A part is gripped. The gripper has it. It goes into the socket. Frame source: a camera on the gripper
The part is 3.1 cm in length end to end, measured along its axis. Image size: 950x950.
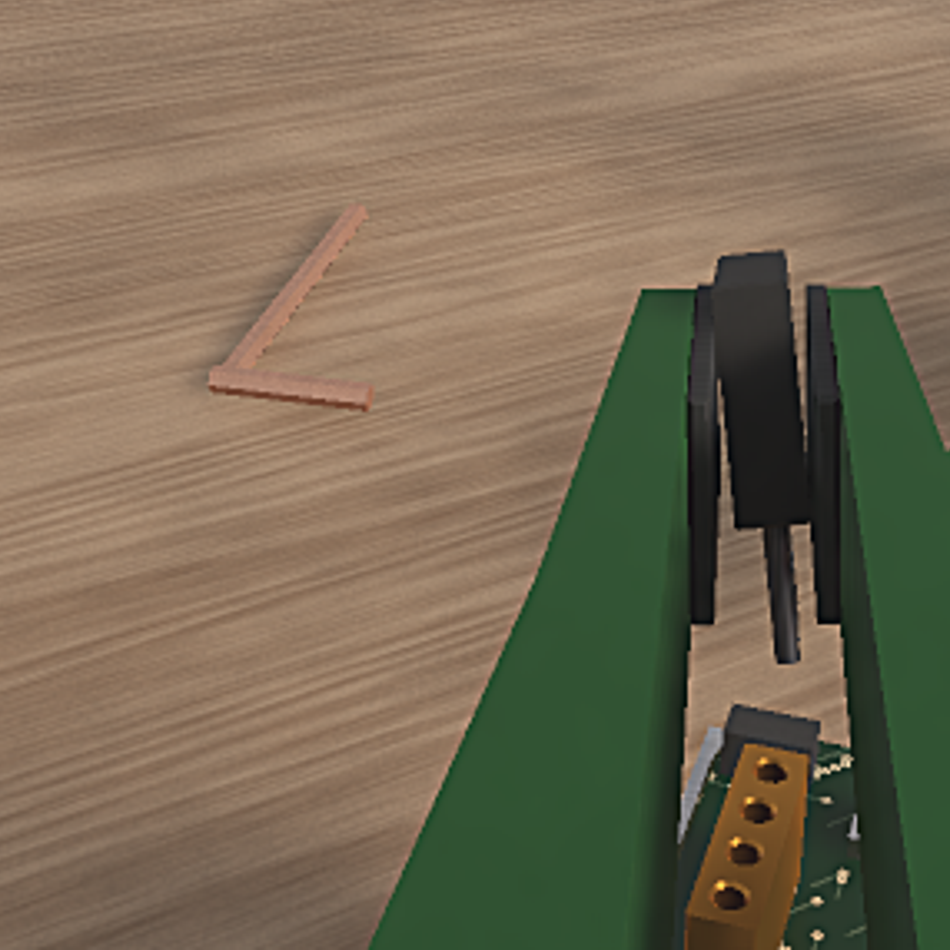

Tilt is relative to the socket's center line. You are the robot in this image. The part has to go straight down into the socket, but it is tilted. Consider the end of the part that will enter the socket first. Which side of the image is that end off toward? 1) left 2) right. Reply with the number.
2
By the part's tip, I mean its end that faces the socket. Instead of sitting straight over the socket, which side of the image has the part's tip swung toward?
Right
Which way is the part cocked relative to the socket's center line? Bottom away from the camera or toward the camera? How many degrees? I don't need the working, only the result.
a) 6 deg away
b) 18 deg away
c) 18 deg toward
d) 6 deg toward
c
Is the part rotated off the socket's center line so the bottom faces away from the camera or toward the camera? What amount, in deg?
Toward, 18 deg
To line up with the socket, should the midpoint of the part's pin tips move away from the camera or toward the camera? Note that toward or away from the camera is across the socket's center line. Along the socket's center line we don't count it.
Toward
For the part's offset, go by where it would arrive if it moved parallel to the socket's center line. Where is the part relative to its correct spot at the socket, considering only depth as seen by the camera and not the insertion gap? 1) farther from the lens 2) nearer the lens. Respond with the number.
1
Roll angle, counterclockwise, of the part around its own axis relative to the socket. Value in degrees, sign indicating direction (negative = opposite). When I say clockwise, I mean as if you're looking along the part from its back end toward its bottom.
+12
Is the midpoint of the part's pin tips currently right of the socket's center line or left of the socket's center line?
Right
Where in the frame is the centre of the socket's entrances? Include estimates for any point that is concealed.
(751, 830)
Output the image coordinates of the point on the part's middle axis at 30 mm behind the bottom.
(751, 273)
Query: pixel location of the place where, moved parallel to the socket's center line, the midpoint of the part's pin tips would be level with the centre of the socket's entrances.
(776, 770)
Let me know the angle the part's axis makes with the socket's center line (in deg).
21 deg
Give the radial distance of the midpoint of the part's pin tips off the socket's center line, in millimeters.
8 mm
